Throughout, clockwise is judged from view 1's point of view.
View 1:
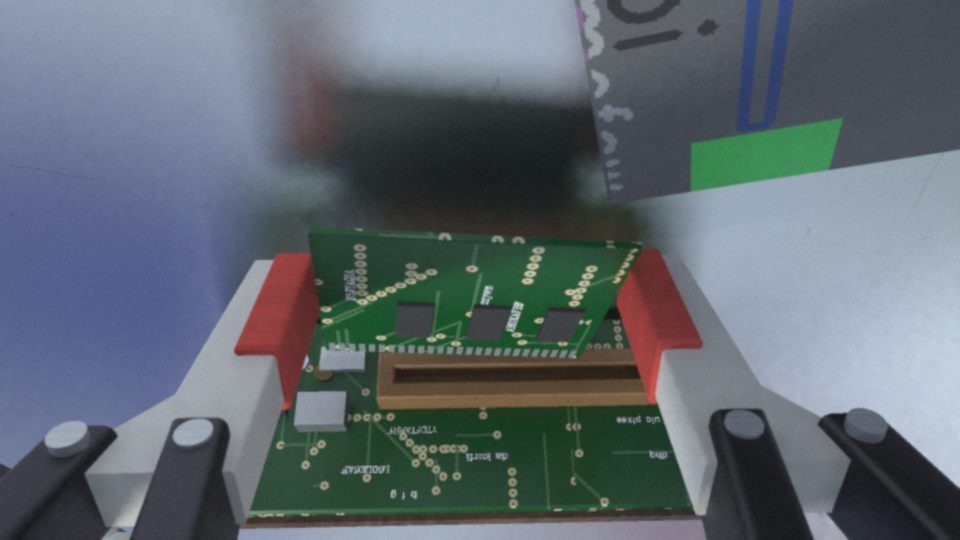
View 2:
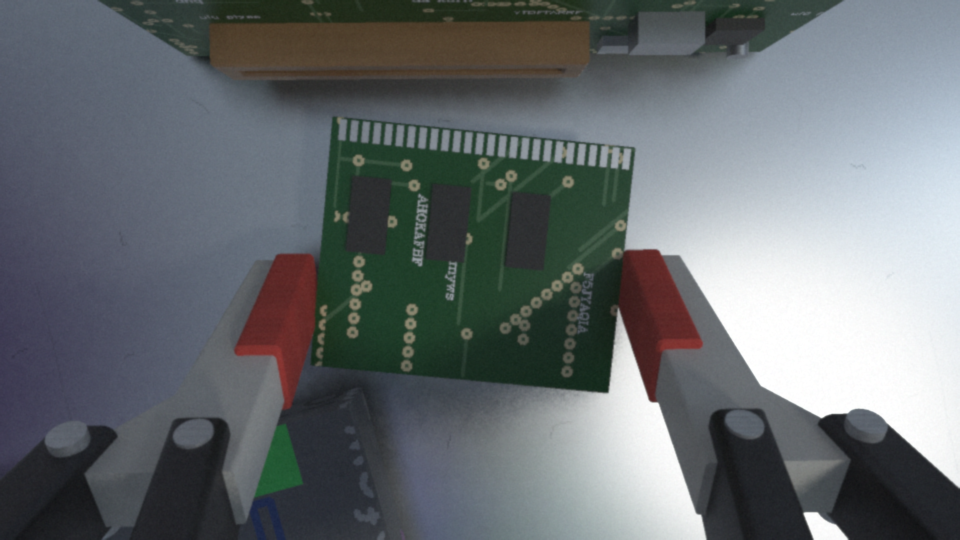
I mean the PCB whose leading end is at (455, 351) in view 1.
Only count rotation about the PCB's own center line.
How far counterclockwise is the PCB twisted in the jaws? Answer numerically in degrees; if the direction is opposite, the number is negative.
0
